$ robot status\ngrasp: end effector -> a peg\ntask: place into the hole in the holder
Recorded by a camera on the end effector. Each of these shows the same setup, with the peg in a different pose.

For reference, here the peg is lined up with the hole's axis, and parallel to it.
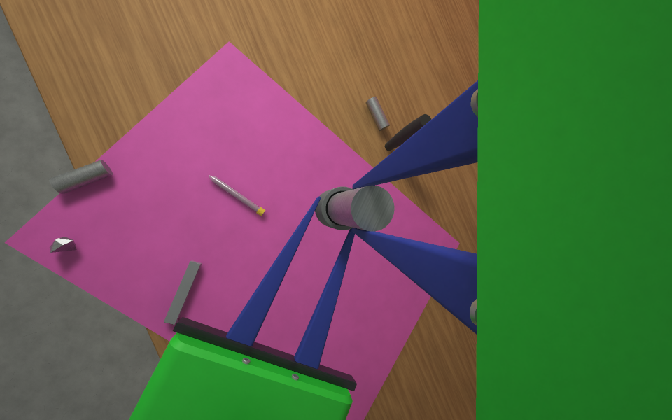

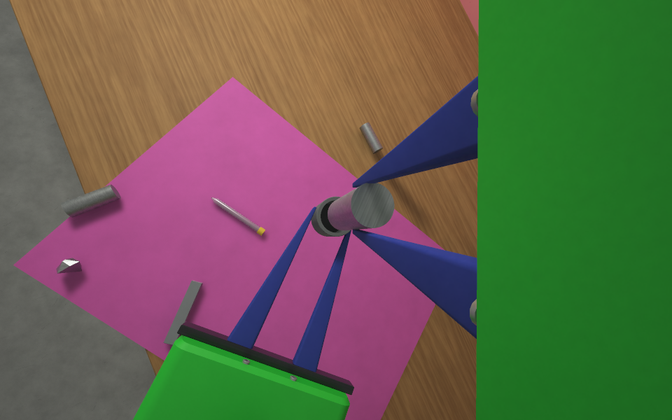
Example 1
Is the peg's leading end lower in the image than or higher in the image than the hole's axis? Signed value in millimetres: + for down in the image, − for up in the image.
0.0
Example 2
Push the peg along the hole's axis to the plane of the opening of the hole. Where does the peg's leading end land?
[337, 216]

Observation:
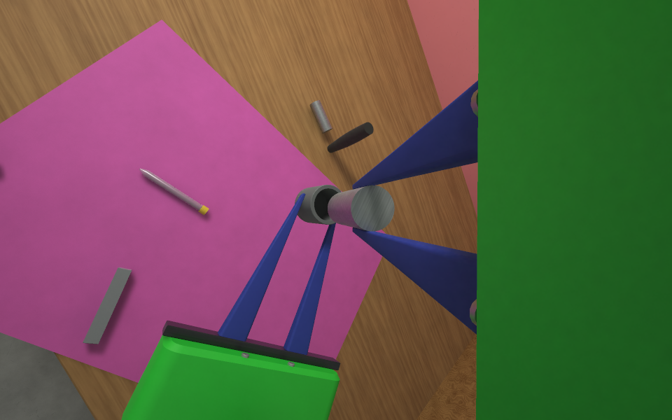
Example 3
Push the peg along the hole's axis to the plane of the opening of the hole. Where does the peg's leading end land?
[328, 208]

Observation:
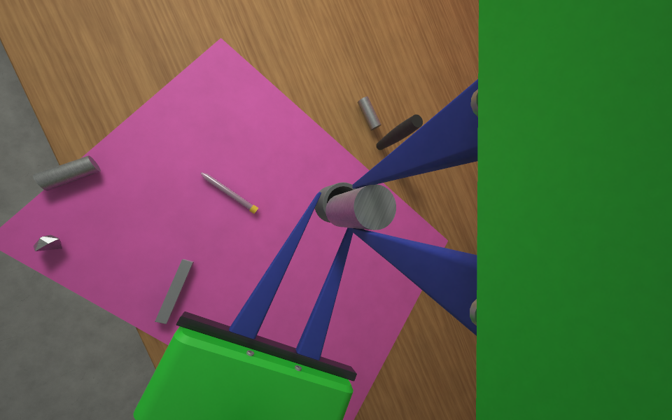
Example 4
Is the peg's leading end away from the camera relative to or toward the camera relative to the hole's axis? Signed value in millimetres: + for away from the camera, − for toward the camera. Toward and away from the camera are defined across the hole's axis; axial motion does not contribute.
-3.6
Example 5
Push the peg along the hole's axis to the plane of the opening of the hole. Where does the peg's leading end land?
[339, 210]

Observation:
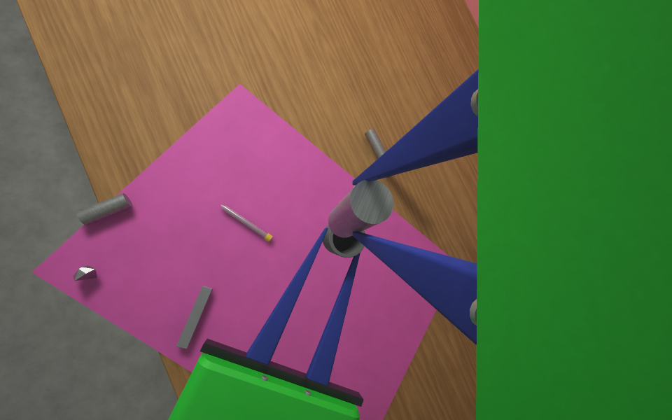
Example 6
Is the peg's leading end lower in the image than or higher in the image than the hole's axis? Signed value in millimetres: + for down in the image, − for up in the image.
-13.0
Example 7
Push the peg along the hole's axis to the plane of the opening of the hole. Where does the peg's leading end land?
[335, 222]
